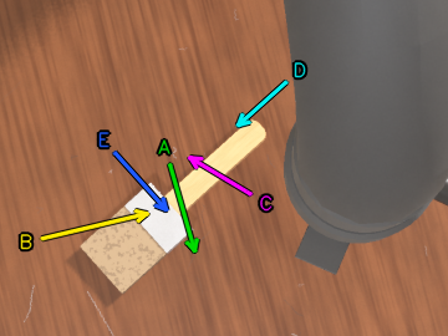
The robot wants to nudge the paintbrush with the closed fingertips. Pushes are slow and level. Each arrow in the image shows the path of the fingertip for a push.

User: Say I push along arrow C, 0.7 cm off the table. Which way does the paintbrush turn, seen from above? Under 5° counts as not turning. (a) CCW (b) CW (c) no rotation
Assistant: a
